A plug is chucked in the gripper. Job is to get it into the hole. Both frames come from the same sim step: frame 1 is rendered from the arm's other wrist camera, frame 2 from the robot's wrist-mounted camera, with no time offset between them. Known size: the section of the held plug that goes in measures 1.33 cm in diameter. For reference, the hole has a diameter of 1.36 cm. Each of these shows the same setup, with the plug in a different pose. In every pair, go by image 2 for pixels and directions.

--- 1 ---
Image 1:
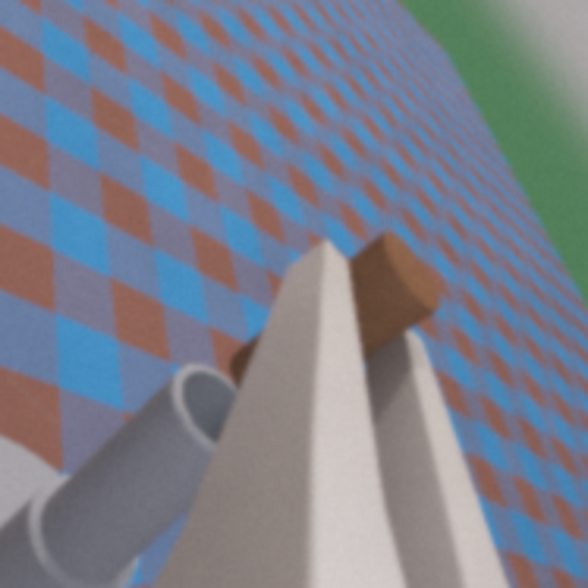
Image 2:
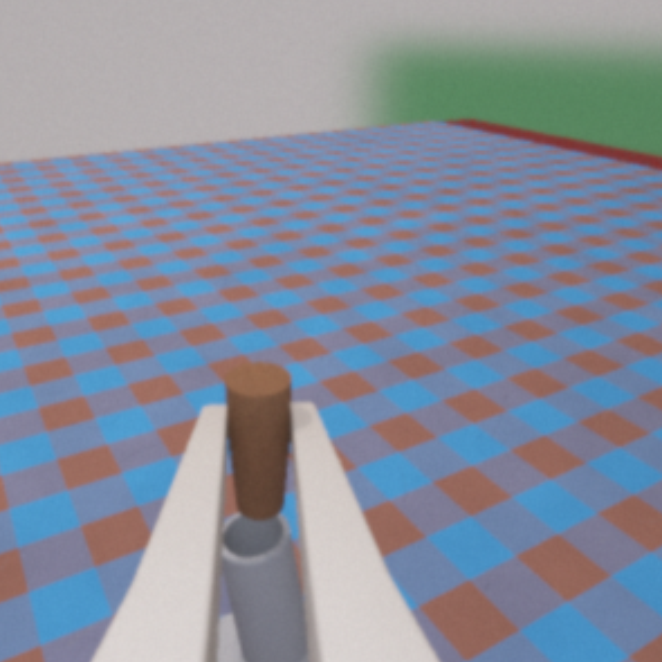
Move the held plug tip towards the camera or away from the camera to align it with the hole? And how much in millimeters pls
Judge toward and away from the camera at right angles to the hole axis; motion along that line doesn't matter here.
Towards, 3 mm

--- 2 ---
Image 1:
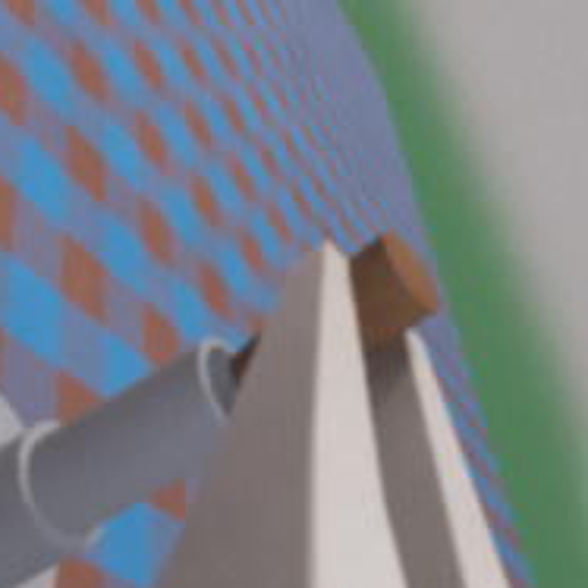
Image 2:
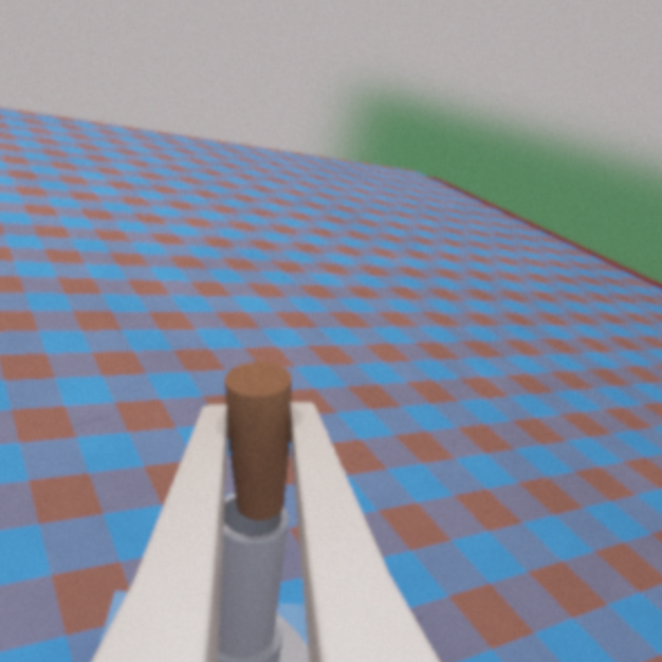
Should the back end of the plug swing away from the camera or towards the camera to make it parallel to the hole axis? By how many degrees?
Away, 0.7°
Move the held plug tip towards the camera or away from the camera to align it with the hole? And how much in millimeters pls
Towards, 1 mm

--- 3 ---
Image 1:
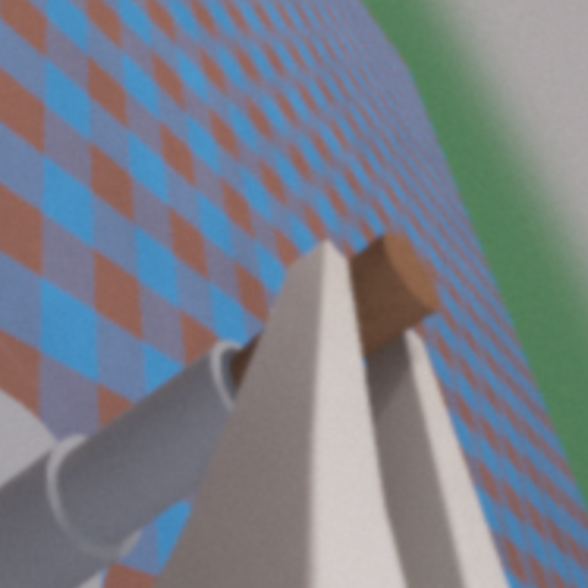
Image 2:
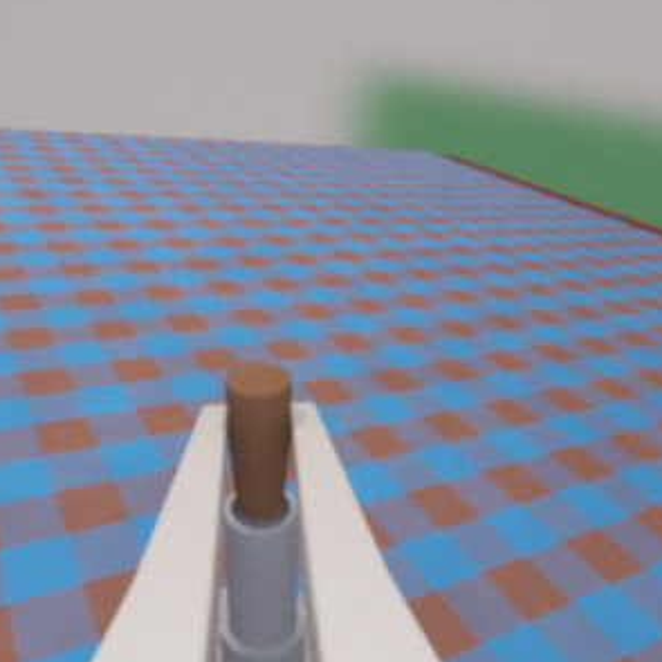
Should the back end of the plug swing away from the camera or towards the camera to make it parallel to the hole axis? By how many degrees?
0.0°
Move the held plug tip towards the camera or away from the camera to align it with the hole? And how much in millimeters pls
0 mm

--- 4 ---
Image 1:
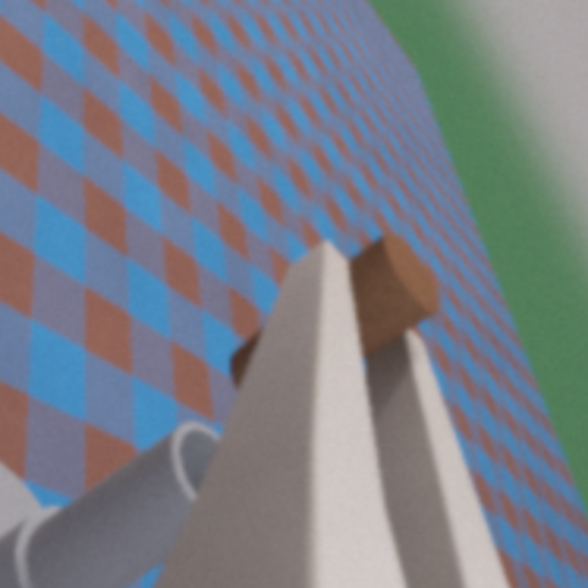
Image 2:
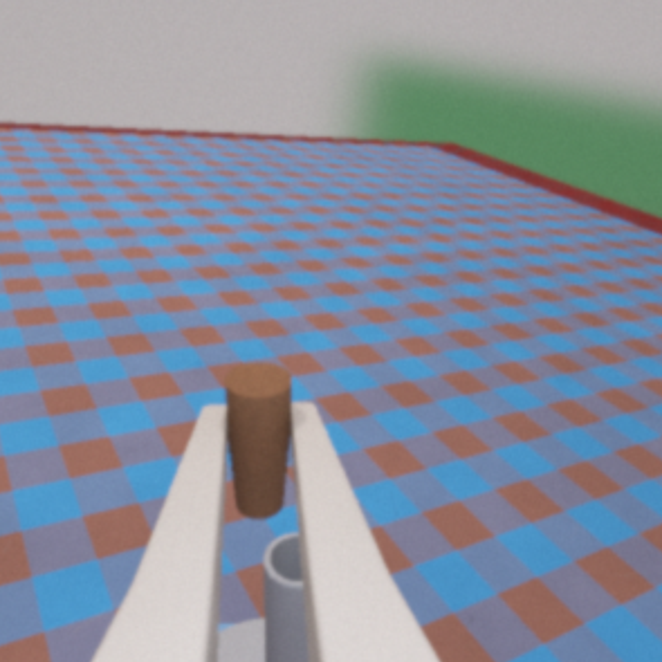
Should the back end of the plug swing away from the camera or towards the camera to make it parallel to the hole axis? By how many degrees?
Towards, 0.1°
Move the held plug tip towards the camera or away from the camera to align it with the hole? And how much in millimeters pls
Away, 1 mm

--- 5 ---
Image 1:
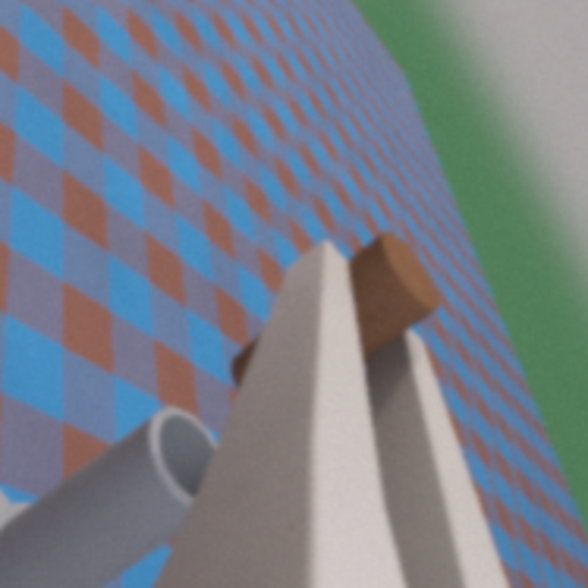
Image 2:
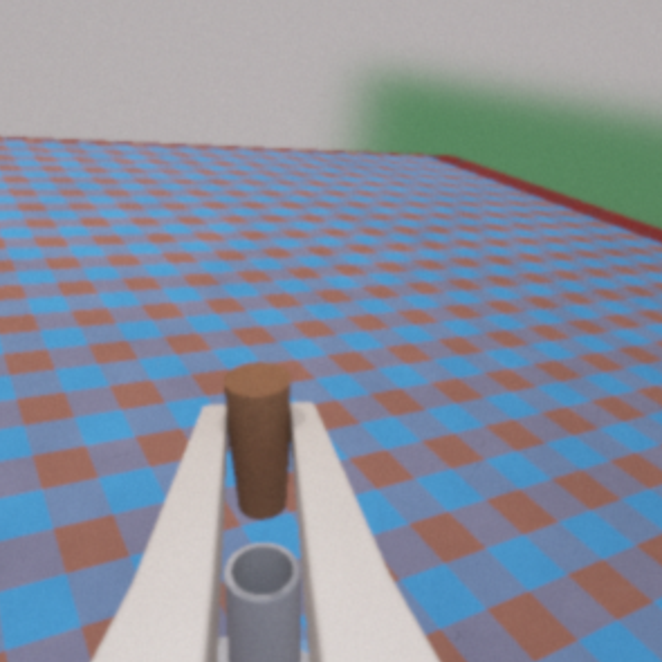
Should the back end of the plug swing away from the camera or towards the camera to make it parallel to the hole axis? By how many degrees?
Away, 0.4°
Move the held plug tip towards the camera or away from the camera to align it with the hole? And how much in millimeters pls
Towards, 7 mm
